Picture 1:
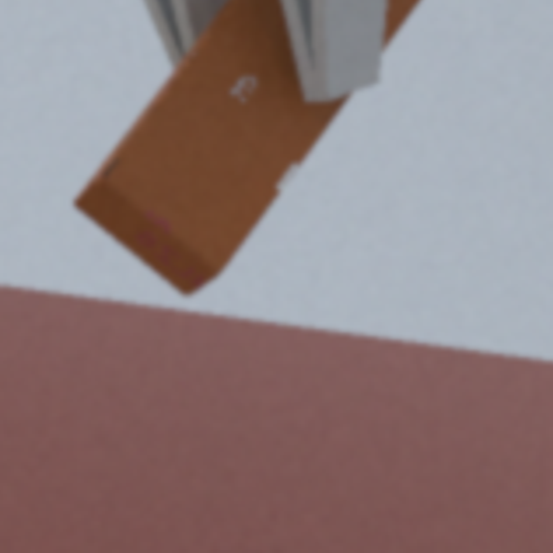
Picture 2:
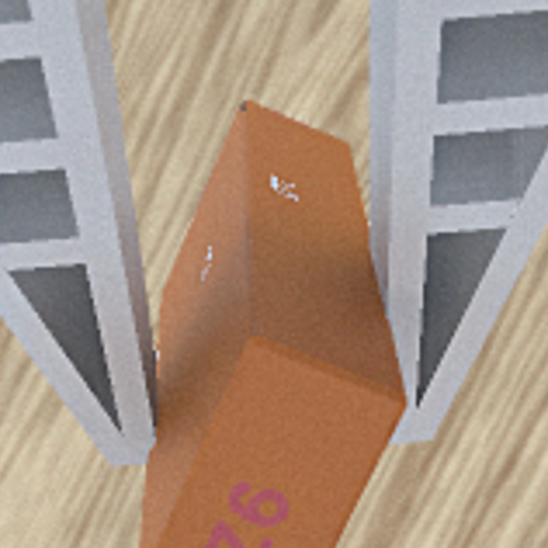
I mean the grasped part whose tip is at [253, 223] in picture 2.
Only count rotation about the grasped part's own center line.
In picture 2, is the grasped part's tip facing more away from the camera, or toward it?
Away
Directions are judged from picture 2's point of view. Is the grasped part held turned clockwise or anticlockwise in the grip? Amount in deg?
Clockwise, 27°
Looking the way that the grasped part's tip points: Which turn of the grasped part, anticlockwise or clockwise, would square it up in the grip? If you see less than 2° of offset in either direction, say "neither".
Anticlockwise
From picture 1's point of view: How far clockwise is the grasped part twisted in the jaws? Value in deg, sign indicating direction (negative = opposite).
-27
